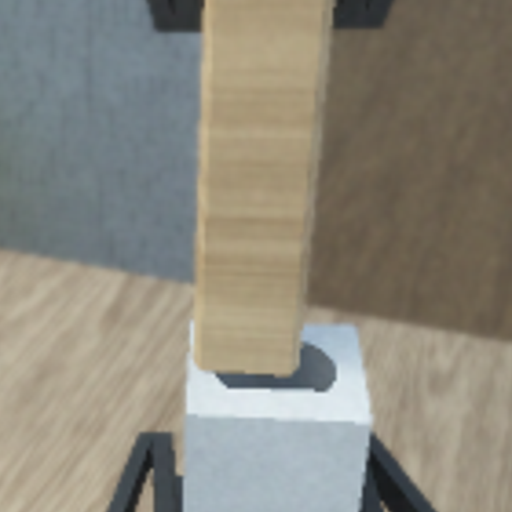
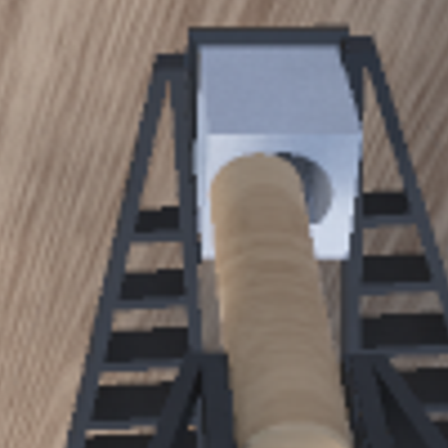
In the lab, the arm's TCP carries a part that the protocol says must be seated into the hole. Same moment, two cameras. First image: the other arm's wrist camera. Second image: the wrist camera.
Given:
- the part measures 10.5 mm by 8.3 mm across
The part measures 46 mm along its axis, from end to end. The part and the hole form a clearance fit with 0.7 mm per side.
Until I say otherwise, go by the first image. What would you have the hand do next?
Roll the part 3 degrees anticlockwise, as seen from its tail end. Move the part 2.9 mm to the right and 0.9 mm toward the viewer. Then slide it straight in.

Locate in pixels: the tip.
(245, 359)

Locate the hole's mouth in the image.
(274, 368)

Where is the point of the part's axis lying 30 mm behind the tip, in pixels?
(263, 73)

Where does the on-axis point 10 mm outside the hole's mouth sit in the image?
(281, 281)

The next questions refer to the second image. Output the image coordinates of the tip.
(255, 190)

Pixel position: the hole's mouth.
(279, 197)

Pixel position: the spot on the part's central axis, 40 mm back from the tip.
(288, 421)

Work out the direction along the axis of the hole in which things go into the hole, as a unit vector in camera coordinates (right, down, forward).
[0.10, -0.58, 0.81]

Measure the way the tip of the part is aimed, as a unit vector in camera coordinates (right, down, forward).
[0.10, -0.58, 0.81]

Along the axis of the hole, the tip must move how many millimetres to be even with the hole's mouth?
0.1 mm

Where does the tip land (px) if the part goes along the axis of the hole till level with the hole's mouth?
(255, 189)

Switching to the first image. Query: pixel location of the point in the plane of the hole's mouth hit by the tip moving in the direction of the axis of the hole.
(245, 361)

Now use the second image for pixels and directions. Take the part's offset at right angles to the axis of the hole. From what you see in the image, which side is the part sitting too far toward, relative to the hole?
The left
